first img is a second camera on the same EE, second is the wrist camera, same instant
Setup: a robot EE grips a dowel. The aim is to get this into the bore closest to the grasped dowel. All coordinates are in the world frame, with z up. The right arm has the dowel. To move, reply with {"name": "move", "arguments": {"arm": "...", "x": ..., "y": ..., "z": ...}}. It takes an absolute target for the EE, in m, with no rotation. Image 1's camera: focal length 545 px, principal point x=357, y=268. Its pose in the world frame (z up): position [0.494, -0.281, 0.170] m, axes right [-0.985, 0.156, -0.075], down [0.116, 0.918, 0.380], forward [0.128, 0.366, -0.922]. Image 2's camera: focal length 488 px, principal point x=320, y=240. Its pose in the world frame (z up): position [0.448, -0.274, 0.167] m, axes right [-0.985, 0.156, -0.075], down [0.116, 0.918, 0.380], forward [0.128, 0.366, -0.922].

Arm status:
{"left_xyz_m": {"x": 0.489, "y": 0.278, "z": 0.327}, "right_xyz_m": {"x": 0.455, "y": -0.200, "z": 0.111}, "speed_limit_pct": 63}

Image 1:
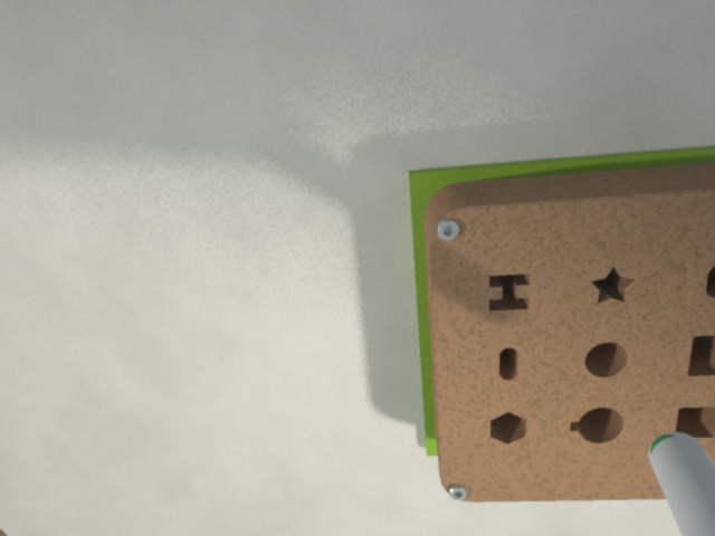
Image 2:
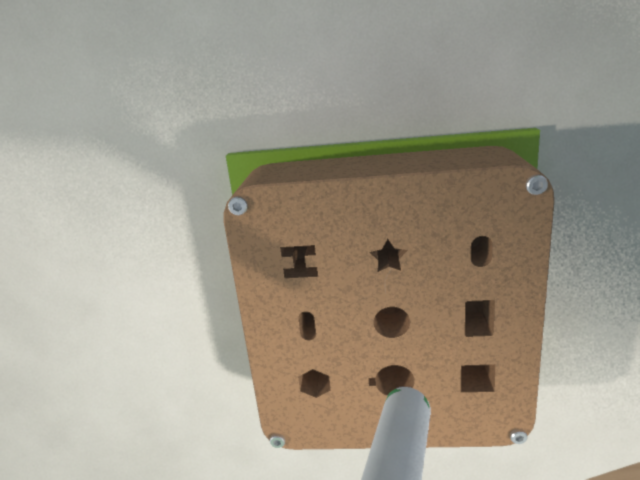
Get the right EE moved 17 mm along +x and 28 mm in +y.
{"name": "move", "arguments": {"arm": "right", "x": 0.472, "y": -0.172, "z": 0.111}}
